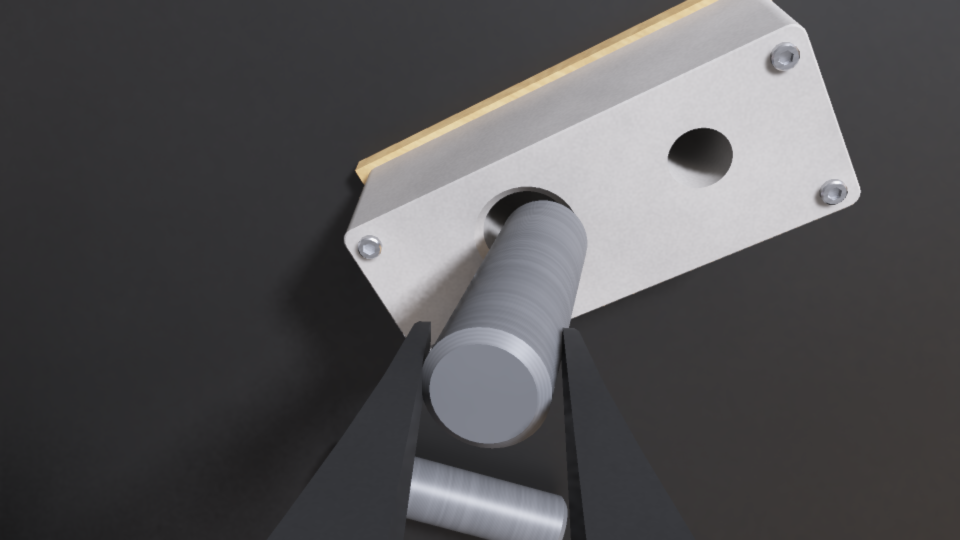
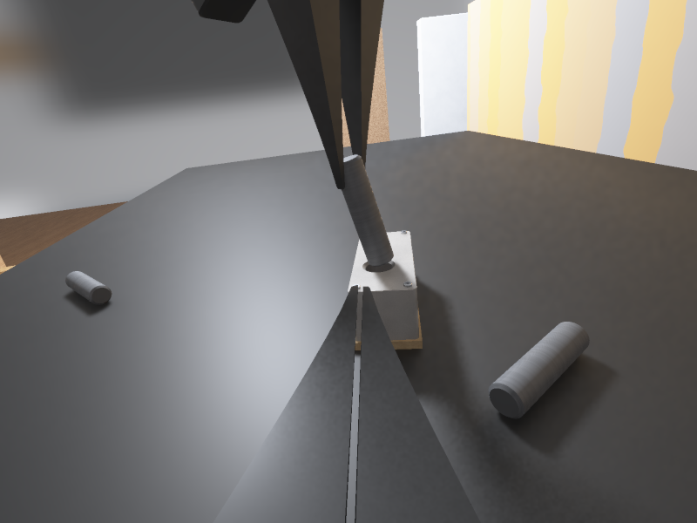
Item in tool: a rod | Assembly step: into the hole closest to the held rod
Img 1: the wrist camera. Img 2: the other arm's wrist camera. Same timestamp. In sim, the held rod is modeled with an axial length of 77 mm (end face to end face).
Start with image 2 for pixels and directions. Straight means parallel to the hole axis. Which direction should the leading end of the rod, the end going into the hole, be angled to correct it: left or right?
left
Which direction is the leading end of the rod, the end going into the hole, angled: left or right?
right
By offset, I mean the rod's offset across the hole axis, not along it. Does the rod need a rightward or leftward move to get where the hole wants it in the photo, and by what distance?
Leftward, 2.5 mm
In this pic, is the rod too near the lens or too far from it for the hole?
Too far
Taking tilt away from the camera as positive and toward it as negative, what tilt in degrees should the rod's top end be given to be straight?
+2.1°
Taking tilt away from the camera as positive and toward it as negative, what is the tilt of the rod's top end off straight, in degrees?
-2.1°
